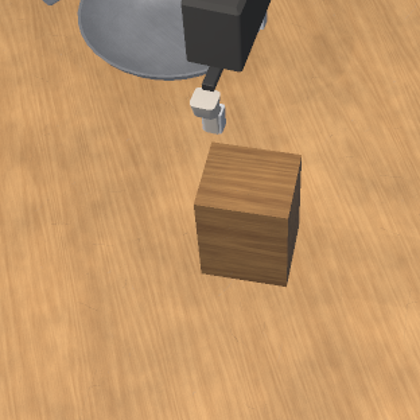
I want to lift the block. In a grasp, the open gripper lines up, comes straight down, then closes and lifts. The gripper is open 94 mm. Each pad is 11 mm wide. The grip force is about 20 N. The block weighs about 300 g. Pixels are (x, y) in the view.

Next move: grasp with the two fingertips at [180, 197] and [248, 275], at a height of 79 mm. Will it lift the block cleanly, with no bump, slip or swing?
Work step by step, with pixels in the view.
Way in: clear.
The fingers overlap it by 24 mm from their tips.
They meet a corner or a slope.
That's too steep for friction to hold.
Answer: No.
